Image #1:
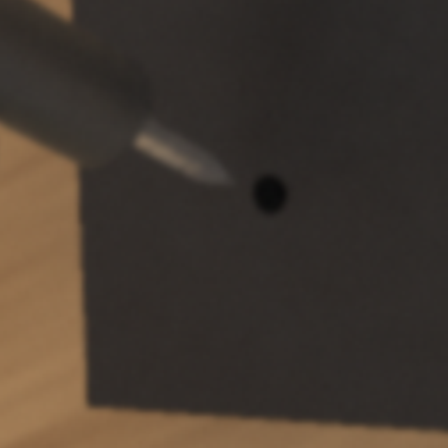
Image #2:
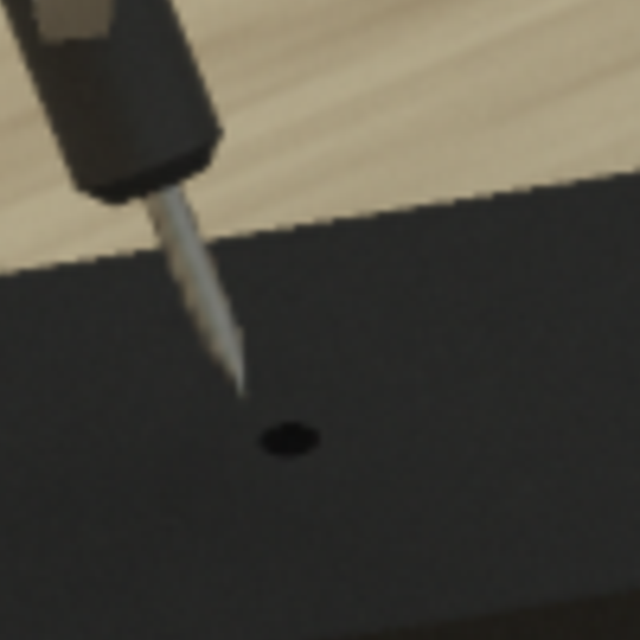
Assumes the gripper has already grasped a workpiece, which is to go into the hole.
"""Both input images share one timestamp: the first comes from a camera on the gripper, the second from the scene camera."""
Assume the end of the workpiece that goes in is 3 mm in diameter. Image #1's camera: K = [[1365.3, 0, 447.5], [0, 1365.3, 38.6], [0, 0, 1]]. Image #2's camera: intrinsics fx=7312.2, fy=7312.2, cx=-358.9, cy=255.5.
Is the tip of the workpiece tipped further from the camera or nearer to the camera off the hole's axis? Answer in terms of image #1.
Nearer

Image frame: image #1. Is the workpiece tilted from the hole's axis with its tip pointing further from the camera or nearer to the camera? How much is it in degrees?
Nearer, 9°

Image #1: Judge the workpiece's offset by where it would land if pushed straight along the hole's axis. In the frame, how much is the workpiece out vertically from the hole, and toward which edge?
2.0 mm, toward the top edge

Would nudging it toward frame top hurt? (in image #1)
Yes

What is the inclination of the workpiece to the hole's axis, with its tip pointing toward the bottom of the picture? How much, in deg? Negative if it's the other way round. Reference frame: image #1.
30

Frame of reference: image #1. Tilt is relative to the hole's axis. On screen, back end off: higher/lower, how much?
Higher, 30°

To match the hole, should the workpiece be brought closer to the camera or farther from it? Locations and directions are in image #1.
Closer
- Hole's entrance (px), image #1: [269, 194]
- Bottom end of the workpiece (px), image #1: [232, 183]
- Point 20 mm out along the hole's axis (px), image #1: [164, 219]
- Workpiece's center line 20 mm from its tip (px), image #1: [94, 106]
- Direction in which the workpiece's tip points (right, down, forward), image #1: [0.55, 0.44, 0.71]
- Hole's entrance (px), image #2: [289, 440]
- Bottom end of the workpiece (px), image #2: [245, 400]
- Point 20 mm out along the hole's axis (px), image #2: [274, 199]
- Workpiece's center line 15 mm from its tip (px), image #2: [167, 204]
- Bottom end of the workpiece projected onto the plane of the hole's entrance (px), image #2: [247, 435]
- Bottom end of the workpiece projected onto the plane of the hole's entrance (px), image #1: [246, 180]
